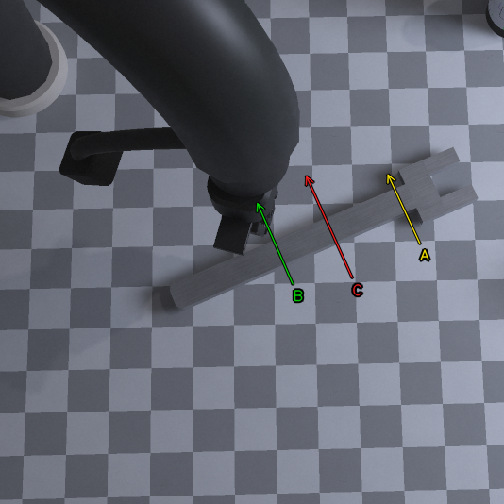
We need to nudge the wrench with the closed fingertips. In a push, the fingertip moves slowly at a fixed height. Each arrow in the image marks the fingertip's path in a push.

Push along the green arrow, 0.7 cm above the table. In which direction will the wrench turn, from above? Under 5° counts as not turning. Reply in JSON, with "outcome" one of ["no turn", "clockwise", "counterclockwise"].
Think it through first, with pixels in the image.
The push goes from [292, 284] to [257, 203].
In the image, it goes mostly up.
The center of mass is at [334, 230].
The push's line passes left of the center of mass.
Pushing up, left of the center of mass, turns it clockwise.
Answer: {"outcome": "clockwise"}
